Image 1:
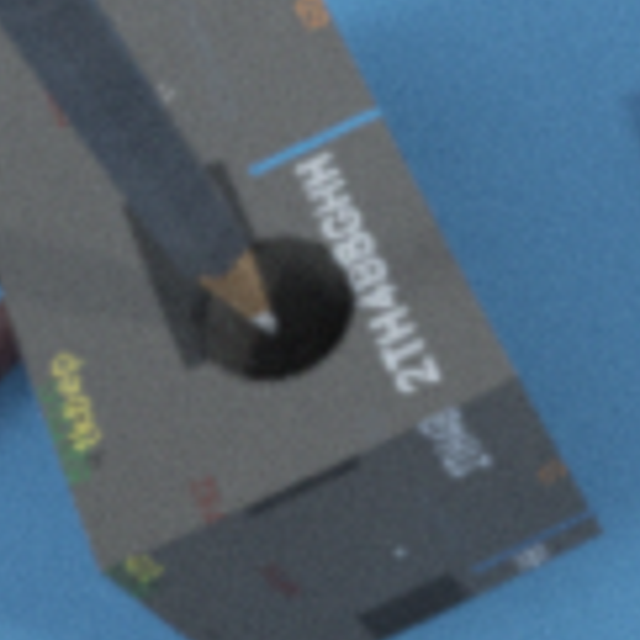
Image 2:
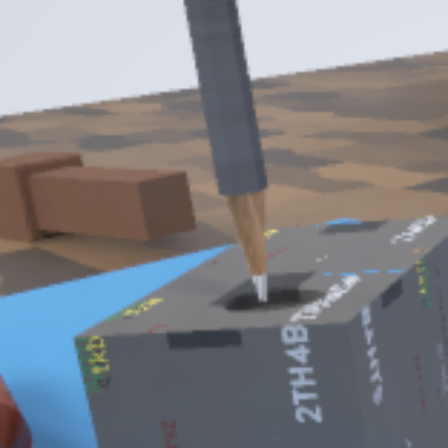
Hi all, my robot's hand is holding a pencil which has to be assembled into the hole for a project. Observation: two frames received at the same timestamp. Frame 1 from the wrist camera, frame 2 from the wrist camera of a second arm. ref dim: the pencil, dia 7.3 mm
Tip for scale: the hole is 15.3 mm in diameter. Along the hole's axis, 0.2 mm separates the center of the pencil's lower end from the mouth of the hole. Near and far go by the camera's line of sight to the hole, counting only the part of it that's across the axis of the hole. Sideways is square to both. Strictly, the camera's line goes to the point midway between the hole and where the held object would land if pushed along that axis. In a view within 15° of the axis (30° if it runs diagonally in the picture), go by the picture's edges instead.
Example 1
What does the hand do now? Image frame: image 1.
It's lined up and straight, so push it straight in.
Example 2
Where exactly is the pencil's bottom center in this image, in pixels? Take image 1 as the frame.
(269, 326)
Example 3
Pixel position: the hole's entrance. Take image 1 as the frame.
(273, 304)
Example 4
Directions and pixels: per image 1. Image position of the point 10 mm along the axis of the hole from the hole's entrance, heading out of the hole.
(239, 256)
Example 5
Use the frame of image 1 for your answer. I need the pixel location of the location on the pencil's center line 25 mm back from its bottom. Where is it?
(176, 197)
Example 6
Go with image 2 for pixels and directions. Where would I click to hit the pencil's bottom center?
(263, 301)
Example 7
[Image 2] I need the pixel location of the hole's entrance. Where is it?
(275, 298)
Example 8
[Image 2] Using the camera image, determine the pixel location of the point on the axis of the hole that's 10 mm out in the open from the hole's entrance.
(263, 233)
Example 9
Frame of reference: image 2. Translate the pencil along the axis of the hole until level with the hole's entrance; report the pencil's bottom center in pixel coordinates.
(263, 302)
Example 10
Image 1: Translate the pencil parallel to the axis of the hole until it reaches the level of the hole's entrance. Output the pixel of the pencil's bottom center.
(270, 326)
